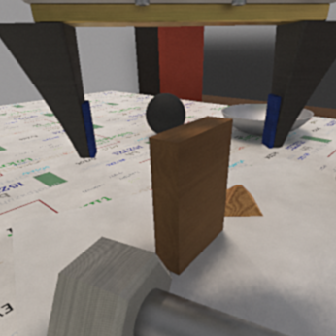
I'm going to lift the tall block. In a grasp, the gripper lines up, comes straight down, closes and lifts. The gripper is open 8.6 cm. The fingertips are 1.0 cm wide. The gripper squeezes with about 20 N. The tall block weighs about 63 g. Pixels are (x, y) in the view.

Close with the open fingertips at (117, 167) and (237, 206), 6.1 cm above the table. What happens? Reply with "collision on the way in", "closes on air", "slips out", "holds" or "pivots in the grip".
holds
